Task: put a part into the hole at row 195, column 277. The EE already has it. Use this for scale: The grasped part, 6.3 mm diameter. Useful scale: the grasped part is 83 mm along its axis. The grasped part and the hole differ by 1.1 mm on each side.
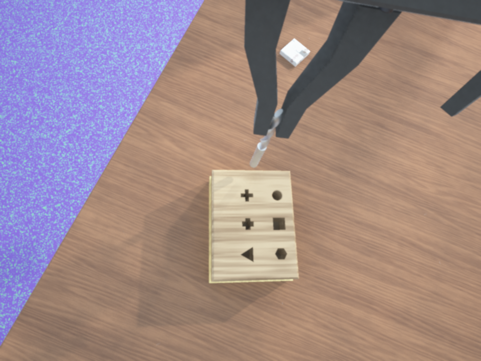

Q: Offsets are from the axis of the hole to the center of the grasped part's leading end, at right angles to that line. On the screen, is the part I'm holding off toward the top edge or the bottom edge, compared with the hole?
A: top
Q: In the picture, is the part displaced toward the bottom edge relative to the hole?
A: No
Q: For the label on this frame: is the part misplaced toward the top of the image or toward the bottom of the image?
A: Top
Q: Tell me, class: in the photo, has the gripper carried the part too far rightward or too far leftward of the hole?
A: It has carried it too far leftward.
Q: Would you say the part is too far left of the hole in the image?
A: Yes
